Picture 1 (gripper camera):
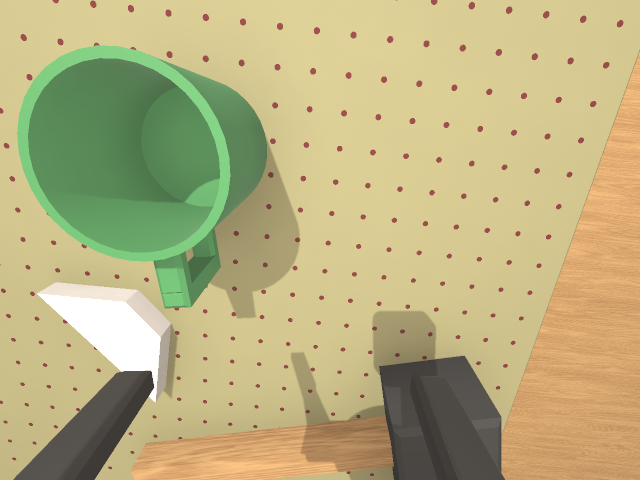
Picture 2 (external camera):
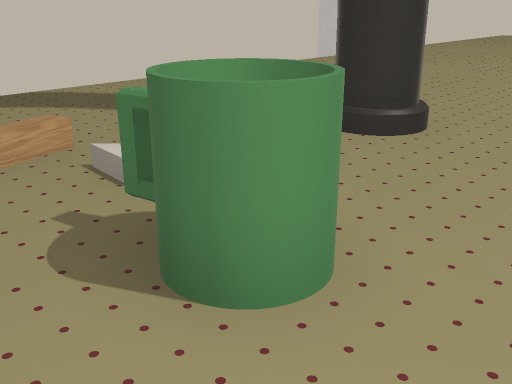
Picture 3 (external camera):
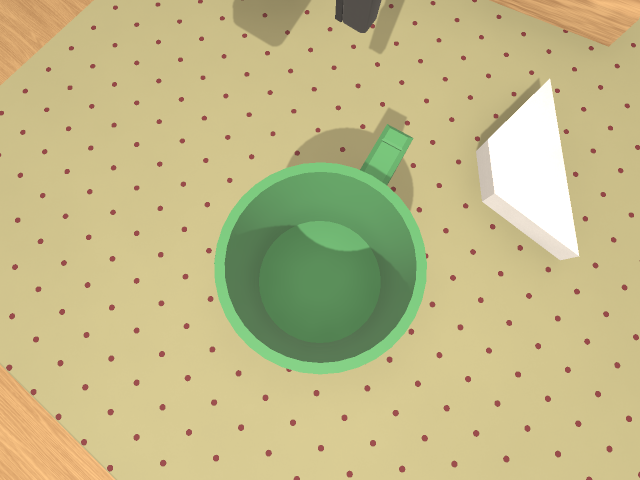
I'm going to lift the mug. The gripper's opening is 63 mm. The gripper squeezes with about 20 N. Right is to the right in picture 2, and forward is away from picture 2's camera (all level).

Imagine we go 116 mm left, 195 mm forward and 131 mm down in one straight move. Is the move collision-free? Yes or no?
No
